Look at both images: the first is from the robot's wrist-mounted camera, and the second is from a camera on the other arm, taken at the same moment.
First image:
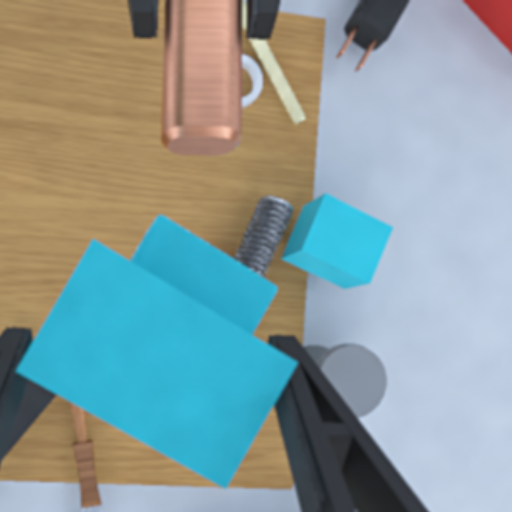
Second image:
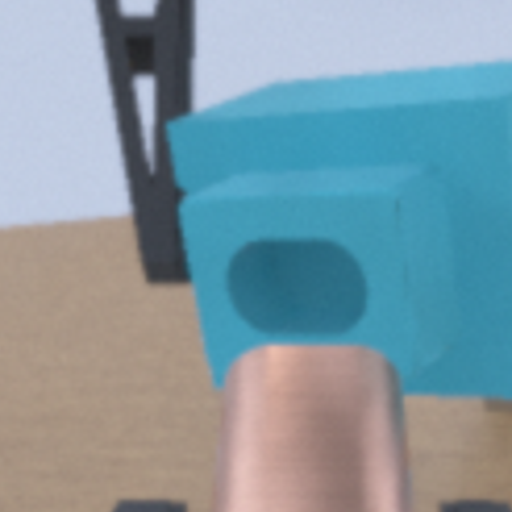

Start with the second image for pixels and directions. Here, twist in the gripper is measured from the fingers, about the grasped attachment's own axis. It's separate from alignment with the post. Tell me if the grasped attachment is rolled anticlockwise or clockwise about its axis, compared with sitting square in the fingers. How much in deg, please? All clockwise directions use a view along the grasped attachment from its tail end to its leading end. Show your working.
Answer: Across its leading end, its midline runs from (281, 194) to (308, 376)
Square in the fingers, that would run from (294, 195) to (295, 375)
So it's rolled about 9° clockwise
Answer: 9° clockwise
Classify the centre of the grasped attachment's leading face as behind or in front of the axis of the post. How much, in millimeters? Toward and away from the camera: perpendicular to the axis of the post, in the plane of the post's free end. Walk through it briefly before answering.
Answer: The second image: leading end at (295, 288), post at (312, 386)
The first image: leading end at (207, 259), post at (200, 146)
Let g be the gap along the axis, d the offset away from the second image's camera, and s the offset to the right in the second image
s ≈ -1.8 mm
In the second image it looks 10.1 mm out along the axis: 0.47 g - 0.88 d - 0.01 s = 10.1
In the first image it looks 20.6 mm out along the axis: 0.86 g + 0.5 d - 0.04 s = 20.6
Solving: g = 23.3 mm, d = 1.0 mm
Answer: 1.0 mm behind
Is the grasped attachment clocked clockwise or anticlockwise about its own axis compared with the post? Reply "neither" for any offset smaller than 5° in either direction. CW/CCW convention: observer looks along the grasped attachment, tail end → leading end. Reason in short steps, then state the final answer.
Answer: Across its leading end, its midline runs from (281, 194) to (308, 376)
Matched to the post, that would run from (296, 195) to (293, 374)
So it's rolled about 11° clockwise
Answer: clockwise
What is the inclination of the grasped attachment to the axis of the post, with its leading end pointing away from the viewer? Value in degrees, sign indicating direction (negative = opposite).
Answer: -5
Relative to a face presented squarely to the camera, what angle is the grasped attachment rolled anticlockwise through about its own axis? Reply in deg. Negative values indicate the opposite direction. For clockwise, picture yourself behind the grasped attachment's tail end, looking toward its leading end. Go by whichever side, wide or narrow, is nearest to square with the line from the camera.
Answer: 26
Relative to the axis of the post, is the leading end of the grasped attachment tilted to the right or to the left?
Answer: left
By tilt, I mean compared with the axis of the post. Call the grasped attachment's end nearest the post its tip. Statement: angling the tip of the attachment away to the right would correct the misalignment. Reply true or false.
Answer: true
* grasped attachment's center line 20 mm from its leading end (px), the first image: (156, 348)
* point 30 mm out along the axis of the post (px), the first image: (197, 291)
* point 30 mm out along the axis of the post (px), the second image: (313, 254)
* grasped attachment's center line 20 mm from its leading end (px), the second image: (379, 236)
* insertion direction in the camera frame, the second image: [-0.02, 0.57, -0.82]
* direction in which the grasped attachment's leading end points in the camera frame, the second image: [-0.49, 0.43, -0.75]
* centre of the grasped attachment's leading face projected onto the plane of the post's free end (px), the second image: (292, 394)
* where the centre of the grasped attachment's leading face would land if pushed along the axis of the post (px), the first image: (209, 148)
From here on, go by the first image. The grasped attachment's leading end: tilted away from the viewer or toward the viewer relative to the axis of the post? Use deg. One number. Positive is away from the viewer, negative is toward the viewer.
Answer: -2
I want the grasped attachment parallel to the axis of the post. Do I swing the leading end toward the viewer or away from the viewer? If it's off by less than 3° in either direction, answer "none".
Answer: none
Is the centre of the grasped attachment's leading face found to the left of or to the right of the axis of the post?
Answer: right
